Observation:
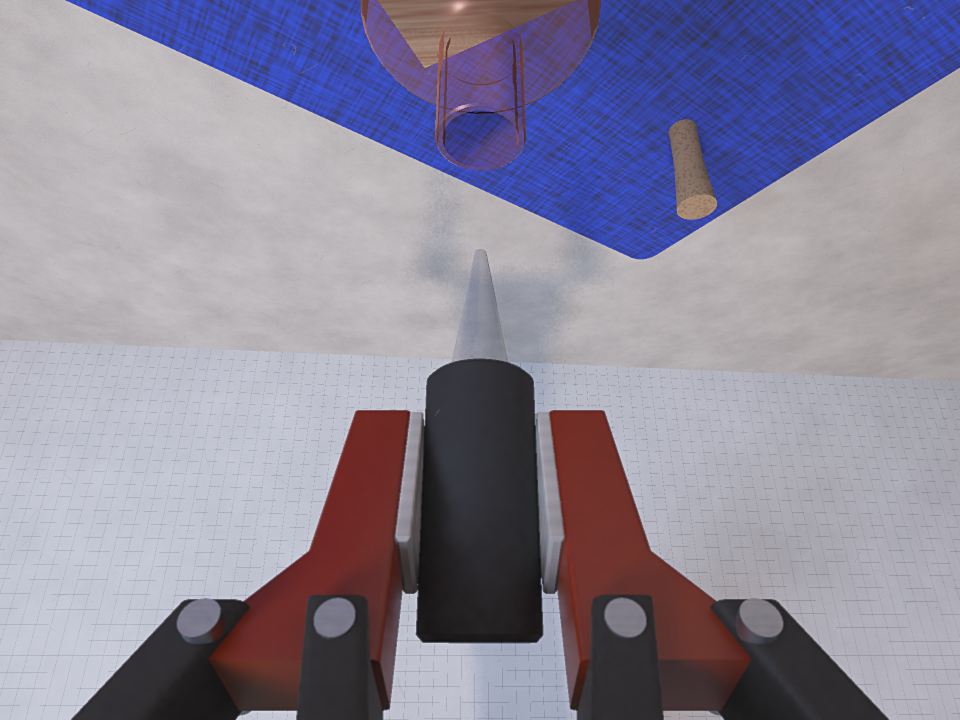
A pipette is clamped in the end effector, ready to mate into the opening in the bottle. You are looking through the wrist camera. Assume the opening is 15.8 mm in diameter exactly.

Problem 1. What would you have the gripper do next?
It's lined up and straight, so guide it straight in.
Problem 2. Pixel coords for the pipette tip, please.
(480, 252)
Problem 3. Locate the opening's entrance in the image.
(480, 140)
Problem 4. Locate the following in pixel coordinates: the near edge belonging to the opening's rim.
(480, 110)
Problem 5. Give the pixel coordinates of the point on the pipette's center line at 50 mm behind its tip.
(479, 523)
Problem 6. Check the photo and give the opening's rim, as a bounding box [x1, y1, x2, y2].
[443, 110, 518, 167]
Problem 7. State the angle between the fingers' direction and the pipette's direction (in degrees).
26 degrees
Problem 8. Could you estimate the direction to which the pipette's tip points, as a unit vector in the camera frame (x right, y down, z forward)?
[0.00, -0.91, 0.42]
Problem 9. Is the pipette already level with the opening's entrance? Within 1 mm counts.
no
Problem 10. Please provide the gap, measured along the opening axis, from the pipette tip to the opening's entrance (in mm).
29 mm
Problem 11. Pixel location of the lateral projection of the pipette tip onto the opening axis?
(480, 254)
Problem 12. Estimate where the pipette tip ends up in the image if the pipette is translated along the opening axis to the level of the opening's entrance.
(480, 137)
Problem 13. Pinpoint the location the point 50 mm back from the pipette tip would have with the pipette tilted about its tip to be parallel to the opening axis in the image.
(480, 523)
